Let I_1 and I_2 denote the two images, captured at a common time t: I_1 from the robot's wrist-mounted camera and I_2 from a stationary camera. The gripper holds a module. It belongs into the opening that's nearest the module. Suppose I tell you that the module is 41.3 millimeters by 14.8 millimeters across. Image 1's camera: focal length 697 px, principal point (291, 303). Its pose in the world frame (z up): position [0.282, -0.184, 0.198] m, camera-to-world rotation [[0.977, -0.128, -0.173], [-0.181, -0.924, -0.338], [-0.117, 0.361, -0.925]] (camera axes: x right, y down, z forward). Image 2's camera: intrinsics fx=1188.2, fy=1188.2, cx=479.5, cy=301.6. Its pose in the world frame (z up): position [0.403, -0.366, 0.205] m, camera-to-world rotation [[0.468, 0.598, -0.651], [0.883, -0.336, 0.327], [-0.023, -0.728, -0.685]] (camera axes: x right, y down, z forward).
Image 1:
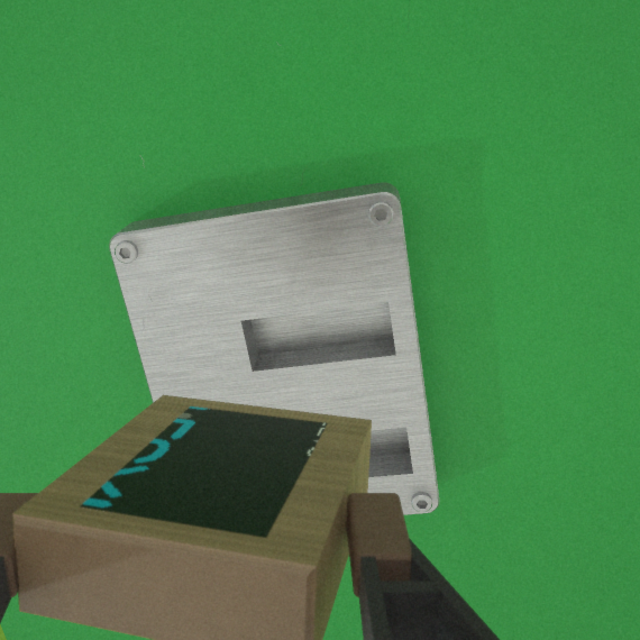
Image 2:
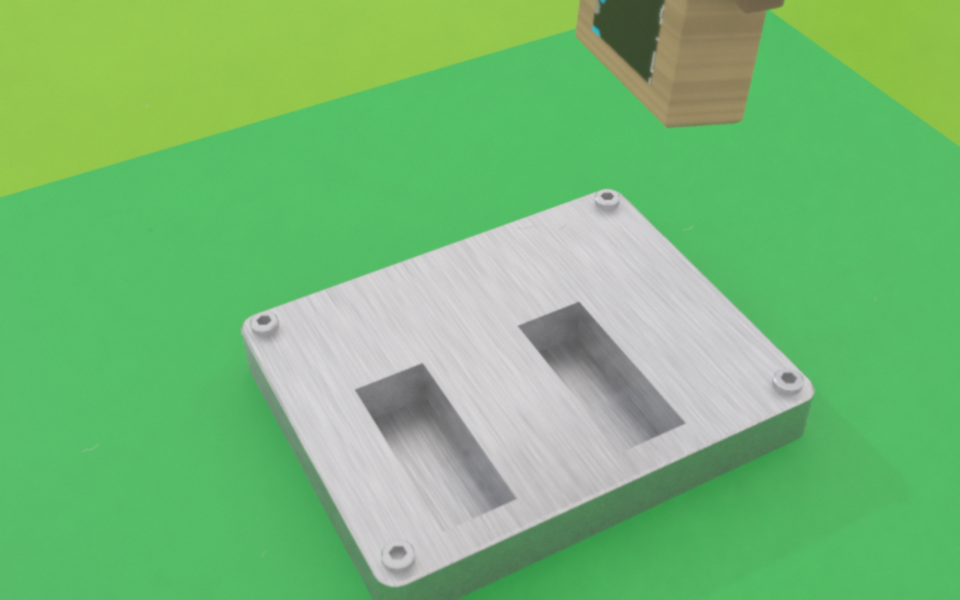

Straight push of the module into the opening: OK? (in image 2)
Not yet. Tilt the module's back end 5 degrees left and 11 degrees to the near side, pivoting on its leading end. Roll it 10 degrees counterclockwise, as seen from its back end. Move the module 6.4 mm left and 8.3 mm to the near side. Then guide it straight in.
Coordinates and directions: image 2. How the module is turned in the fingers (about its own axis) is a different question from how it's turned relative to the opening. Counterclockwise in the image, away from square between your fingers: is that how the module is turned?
No
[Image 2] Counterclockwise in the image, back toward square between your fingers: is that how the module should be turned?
Yes
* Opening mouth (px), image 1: (318, 337)
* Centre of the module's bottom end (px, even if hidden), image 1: (264, 441)
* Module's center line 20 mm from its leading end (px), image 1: (230, 488)
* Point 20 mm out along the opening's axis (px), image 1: (311, 368)
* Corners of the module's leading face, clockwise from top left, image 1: (169, 398), (367, 422), (363, 486), (170, 458)
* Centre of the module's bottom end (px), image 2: (652, 80)
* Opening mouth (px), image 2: (598, 372)
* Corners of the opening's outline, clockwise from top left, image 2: (517, 325), (579, 301), (686, 423), (619, 453)
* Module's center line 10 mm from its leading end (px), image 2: (661, 28)
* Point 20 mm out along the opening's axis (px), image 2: (602, 306)
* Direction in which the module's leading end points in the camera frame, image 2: [-0.08, 0.83, 0.55]
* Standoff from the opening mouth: 70.4 mm
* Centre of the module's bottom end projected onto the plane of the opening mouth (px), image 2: (628, 348)
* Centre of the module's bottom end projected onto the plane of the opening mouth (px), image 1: (302, 307)
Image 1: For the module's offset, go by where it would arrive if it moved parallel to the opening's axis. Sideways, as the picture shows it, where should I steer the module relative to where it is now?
Further right
